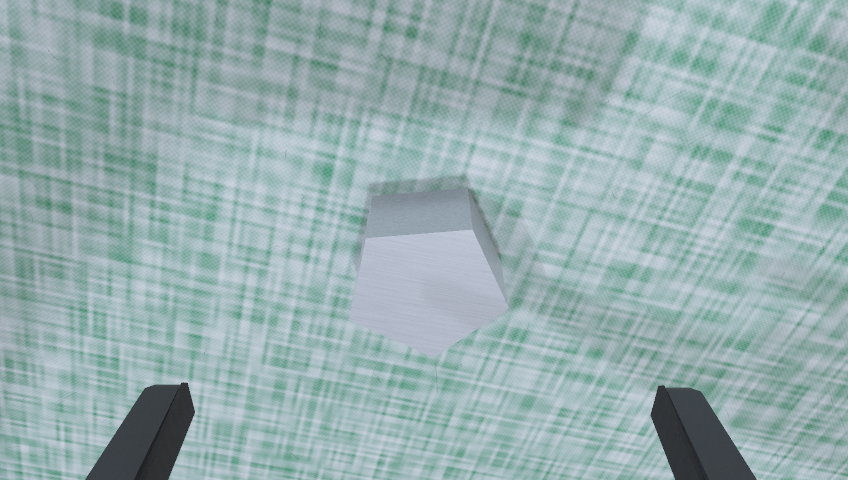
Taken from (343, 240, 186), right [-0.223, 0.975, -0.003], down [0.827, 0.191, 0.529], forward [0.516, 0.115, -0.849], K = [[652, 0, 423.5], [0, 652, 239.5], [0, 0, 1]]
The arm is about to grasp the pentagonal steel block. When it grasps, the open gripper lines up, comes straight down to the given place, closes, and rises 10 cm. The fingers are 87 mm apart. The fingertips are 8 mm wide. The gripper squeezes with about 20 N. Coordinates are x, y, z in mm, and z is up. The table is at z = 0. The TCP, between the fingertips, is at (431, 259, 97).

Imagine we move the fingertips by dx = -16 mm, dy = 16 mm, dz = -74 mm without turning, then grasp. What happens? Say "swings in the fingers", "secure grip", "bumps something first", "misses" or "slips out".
misses

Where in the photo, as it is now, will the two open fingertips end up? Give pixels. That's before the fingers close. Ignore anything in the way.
(335, 168) and (652, 170)
